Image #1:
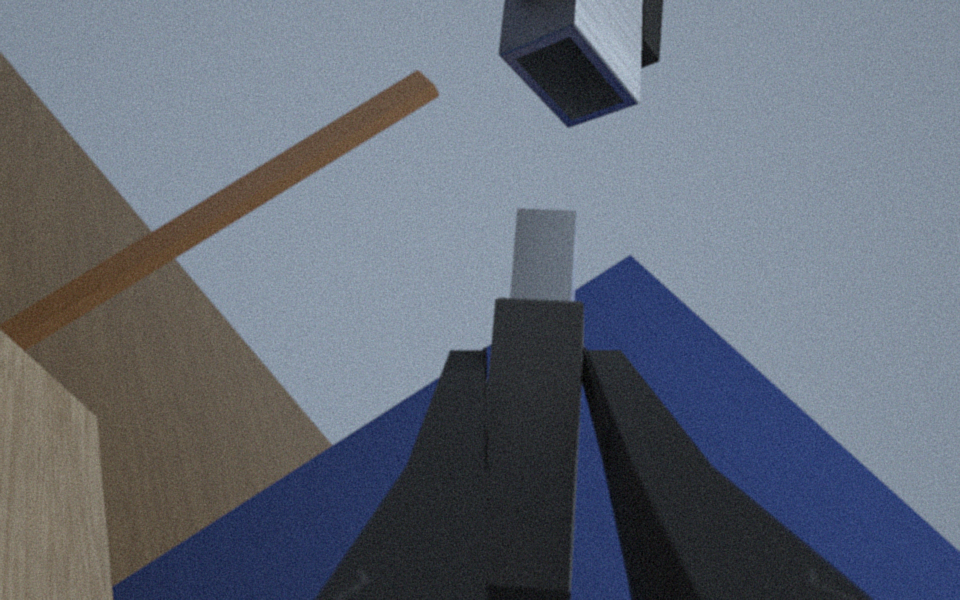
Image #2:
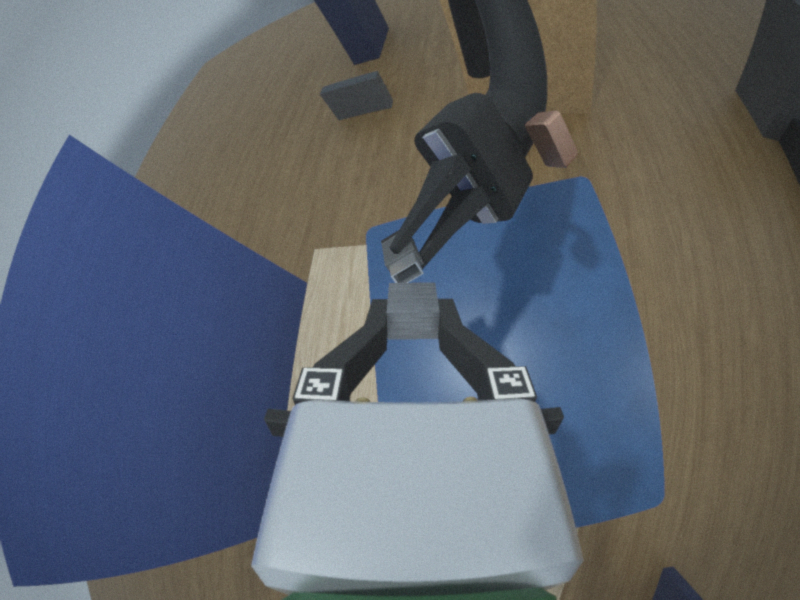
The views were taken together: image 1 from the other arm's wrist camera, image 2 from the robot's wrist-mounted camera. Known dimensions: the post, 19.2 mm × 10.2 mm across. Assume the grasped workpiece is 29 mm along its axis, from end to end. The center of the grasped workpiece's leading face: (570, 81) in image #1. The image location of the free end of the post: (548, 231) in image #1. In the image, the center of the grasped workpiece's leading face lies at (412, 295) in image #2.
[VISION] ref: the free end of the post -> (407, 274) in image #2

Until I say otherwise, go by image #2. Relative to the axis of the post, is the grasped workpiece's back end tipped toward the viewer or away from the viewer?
away
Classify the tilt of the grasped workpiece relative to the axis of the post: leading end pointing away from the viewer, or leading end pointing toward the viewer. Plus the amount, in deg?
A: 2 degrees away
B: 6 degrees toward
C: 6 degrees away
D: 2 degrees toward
D
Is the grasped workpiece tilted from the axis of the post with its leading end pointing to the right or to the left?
right
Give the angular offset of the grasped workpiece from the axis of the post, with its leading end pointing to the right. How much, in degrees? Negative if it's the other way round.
7
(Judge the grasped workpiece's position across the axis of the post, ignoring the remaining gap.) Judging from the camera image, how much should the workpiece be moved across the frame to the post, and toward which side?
1 mm toward the right
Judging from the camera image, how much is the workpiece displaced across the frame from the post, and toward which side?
1 mm toward the left
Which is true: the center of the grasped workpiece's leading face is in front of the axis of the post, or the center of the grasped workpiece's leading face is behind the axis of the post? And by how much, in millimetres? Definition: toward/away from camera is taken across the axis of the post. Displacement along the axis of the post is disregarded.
in front, 2 mm
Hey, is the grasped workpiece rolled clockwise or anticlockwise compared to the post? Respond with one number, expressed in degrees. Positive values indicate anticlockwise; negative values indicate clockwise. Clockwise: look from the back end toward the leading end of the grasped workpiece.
-30
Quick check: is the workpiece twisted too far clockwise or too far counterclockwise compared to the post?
clockwise
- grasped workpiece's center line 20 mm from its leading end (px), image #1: (575, 3)
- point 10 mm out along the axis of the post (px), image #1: (552, 181)
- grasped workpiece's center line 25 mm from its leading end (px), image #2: (412, 321)
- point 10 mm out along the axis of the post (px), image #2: (409, 281)
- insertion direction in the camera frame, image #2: [-0.10, -0.49, 0.87]
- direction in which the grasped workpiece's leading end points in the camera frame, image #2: [0.01, -0.55, 0.83]
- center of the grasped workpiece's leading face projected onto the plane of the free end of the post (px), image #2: (405, 272)
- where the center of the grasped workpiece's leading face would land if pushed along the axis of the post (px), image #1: (561, 231)
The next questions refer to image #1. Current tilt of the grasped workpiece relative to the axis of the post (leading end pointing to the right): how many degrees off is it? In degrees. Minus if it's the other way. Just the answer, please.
0
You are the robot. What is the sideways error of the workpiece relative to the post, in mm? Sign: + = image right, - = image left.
+2 mm
